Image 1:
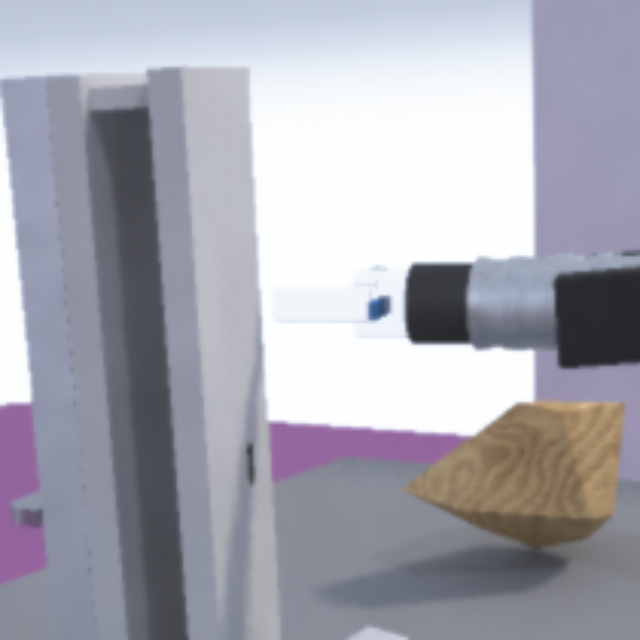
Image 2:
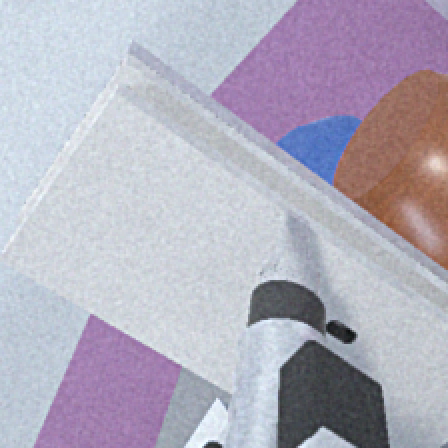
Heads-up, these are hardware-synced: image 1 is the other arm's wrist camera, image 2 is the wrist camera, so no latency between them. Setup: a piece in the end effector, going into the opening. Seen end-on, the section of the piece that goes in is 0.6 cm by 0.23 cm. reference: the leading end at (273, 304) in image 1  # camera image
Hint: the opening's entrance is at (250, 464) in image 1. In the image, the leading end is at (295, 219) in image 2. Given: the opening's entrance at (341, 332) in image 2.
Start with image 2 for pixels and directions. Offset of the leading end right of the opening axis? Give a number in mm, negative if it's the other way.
-6

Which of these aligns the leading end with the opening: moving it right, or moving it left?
Right
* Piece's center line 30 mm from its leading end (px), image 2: (286, 330)

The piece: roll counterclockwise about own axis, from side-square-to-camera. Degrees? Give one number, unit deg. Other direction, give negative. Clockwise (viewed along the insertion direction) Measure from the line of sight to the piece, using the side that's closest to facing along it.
-34

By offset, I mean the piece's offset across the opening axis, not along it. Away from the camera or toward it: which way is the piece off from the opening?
toward
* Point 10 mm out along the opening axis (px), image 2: (345, 362)
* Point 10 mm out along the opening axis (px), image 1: (310, 463)
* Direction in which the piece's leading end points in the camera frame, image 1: [-0.92, -0.08, 0.40]

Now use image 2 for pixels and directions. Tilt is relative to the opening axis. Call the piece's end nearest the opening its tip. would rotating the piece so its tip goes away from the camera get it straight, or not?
yes

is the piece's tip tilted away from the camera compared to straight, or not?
no

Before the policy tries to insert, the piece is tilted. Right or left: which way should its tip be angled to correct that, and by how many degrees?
Left, 6 degrees

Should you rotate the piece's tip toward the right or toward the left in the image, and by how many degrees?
Toward the left, 6°
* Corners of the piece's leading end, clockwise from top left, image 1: (269, 287), (274, 285), (276, 321), (271, 323)
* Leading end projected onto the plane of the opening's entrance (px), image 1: (263, 304)
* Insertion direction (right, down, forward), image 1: [-0.96, -0.02, 0.26]
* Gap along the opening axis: 2 mm
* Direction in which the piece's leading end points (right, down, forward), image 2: [0.05, -0.70, 0.71]
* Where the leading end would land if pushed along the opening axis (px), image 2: (295, 214)
